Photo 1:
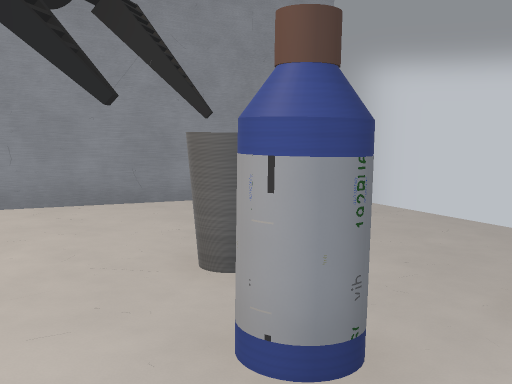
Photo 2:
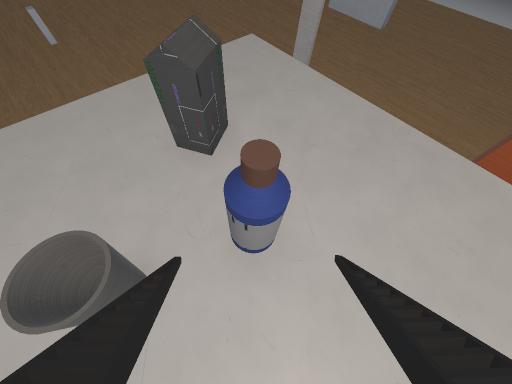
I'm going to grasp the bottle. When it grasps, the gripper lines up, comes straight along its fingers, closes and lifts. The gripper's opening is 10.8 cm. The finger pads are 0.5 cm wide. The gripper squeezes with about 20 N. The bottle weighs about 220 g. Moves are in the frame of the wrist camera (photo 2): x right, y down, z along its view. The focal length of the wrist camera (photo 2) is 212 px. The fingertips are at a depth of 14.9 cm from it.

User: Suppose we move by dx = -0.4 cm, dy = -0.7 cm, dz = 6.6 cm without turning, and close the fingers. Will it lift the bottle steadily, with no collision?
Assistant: No
